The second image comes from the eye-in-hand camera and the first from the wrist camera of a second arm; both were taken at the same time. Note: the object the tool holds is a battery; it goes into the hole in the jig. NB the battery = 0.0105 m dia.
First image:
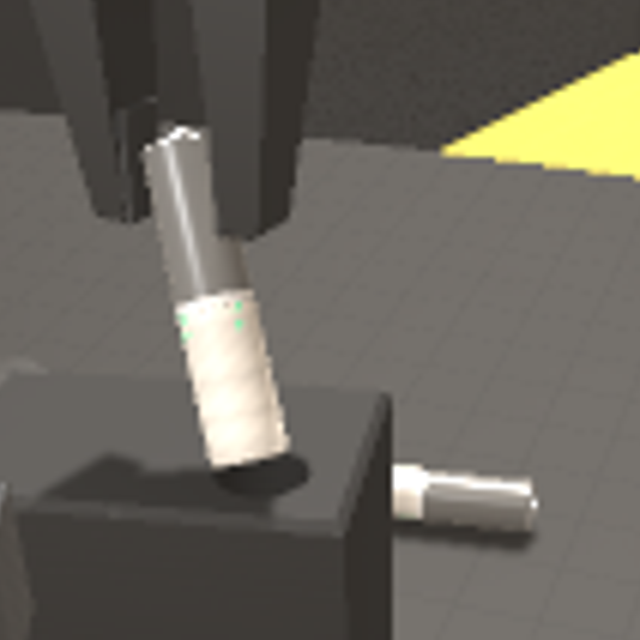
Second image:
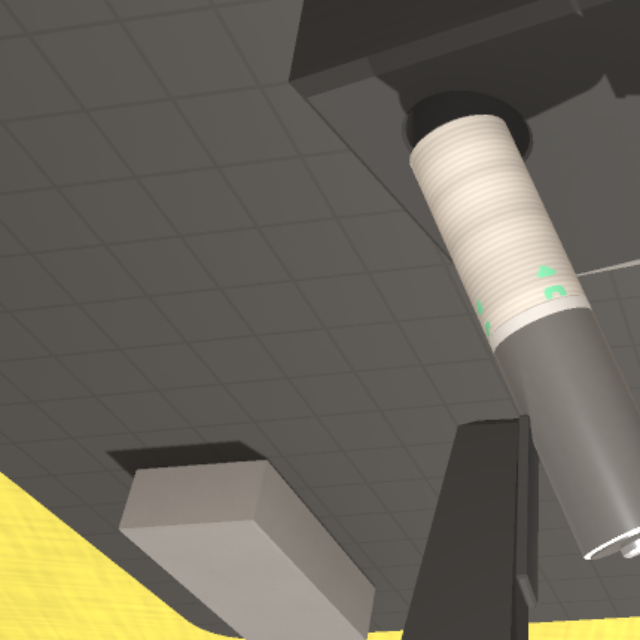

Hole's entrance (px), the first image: [262, 471]
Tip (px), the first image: [250, 460]
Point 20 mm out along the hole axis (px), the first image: [255, 338]
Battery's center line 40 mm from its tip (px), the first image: [185, 170]
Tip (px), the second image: [457, 142]
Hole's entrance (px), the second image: [467, 137]
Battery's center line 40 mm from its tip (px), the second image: [619, 500]
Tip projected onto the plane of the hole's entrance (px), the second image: [459, 116]
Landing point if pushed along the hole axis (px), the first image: [252, 482]
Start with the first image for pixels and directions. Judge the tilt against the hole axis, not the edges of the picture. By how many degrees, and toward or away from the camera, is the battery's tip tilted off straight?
28 degrees, toward the camera.
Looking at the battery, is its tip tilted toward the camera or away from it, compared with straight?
toward
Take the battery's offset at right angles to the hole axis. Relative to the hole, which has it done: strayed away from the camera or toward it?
toward
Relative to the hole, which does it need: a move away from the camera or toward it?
away
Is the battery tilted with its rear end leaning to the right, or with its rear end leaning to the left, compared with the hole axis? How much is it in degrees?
Left, 10°
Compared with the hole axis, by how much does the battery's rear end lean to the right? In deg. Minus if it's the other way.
-10
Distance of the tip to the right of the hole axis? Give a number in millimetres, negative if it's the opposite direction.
-1
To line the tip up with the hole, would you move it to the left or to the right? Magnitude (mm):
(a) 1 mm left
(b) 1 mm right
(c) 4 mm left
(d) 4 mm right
b
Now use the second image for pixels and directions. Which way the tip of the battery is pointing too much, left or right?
It points too much to the left.
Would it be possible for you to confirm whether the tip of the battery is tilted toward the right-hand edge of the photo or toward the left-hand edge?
It is tilted toward the left-hand edge.
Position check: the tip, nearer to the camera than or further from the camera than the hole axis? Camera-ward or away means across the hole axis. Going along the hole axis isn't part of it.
Nearer
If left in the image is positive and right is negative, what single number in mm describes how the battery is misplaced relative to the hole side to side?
+1 mm
